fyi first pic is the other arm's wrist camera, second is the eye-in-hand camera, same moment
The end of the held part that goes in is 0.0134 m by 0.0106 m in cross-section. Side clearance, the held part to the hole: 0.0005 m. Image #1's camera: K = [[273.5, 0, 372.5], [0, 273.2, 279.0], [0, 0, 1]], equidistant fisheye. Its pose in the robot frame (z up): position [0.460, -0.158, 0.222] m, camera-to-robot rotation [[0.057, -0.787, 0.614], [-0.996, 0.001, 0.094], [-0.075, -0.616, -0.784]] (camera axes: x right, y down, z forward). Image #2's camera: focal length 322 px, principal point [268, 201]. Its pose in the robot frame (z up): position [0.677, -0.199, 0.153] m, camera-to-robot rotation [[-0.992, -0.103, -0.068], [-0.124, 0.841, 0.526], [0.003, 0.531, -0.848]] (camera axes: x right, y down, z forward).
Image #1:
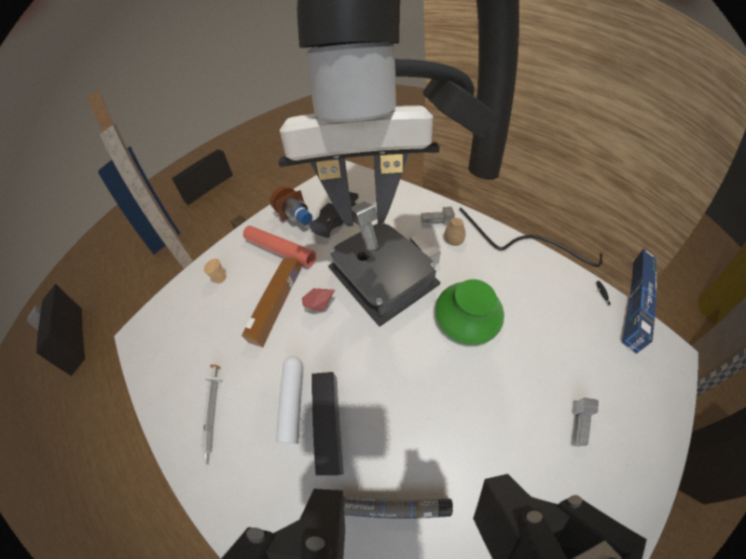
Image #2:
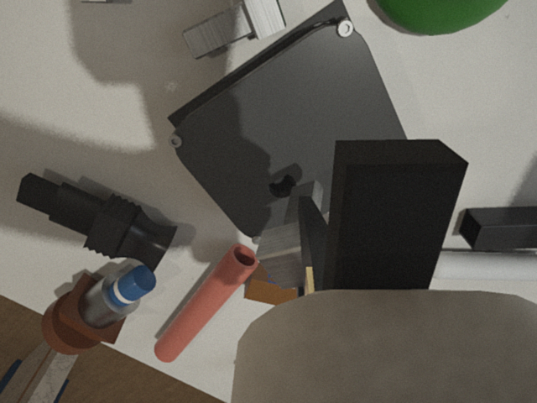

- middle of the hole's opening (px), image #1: [363, 255]
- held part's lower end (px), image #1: [372, 246]
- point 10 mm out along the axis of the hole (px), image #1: [362, 249]
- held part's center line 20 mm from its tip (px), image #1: [367, 229]
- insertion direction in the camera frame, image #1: [0.07, 0.62, 0.78]
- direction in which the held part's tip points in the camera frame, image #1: [0.24, 0.74, 0.63]
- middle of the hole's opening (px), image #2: [282, 186]
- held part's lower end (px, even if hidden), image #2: [307, 189]
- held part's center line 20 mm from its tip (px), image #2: [301, 220]
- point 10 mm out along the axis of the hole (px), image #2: [282, 196]
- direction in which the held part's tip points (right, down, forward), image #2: [0.20, -0.64, 0.74]
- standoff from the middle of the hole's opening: 22 mm
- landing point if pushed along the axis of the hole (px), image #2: [302, 166]
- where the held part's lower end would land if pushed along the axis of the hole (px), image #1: [374, 261]

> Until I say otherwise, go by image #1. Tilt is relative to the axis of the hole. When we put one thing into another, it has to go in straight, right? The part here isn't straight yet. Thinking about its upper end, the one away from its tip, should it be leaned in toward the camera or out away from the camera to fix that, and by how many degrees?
In toward the camera, 12 degrees.

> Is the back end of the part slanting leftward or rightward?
It slants leftward.

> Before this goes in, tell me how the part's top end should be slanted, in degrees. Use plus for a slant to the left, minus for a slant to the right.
-8°

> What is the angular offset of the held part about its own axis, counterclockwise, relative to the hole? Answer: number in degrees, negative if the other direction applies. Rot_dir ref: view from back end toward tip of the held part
-3

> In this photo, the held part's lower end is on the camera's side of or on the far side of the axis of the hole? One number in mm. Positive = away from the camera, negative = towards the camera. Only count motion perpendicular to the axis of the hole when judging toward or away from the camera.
-10

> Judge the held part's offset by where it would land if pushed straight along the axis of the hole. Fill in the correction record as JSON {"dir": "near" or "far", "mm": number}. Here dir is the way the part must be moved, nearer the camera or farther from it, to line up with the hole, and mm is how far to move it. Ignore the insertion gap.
{"dir": "far", "mm": 10}
